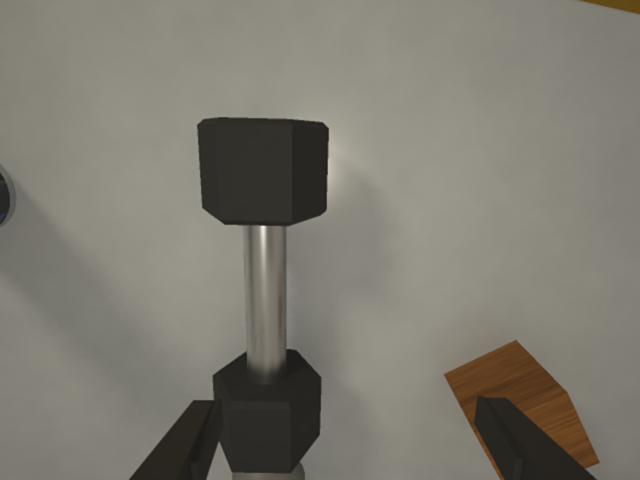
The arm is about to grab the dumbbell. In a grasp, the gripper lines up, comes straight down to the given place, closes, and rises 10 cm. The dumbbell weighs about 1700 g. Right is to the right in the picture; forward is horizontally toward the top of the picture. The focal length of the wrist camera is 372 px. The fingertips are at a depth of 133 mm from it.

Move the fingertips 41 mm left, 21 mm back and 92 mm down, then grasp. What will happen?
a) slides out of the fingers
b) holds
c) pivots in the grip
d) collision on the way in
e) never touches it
c

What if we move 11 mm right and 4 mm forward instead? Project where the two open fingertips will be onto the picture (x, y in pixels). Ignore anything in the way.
(253, 403) and (506, 400)
